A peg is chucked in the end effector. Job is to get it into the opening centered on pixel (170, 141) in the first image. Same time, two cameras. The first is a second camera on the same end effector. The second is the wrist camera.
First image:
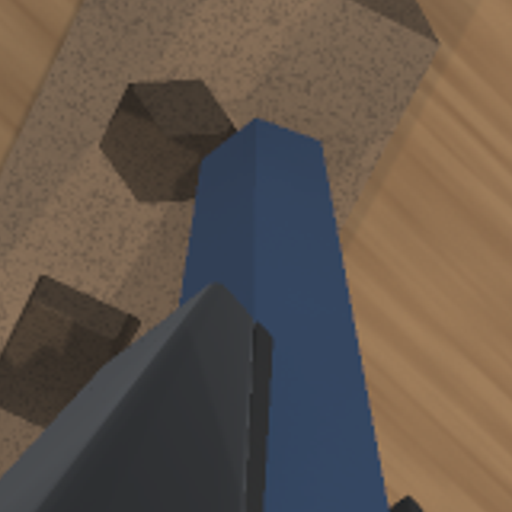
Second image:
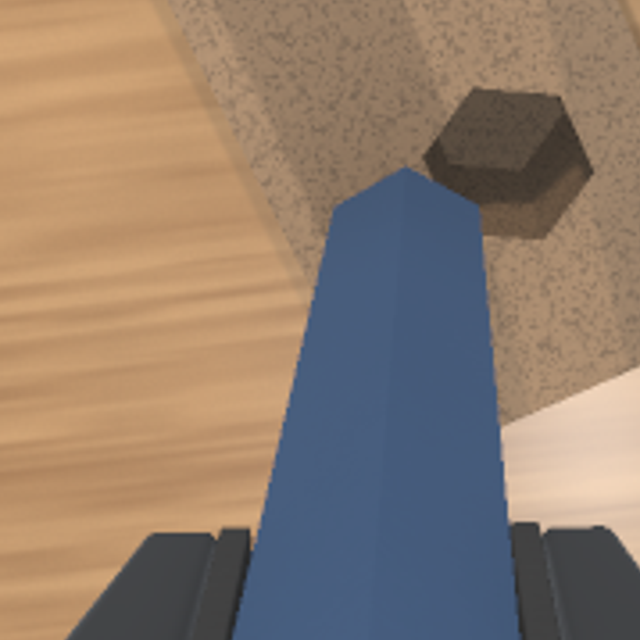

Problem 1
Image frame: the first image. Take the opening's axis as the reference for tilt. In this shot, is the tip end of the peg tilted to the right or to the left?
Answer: It's tilted to the left.

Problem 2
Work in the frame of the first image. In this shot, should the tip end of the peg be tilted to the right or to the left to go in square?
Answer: It should be tilted to the right.

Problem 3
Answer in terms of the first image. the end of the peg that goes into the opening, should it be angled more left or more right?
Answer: right

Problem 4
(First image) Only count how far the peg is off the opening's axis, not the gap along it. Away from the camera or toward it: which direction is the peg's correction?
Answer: Toward the camera.

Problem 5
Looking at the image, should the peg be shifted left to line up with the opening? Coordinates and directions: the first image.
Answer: Yes

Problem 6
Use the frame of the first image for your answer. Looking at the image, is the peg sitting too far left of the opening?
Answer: No
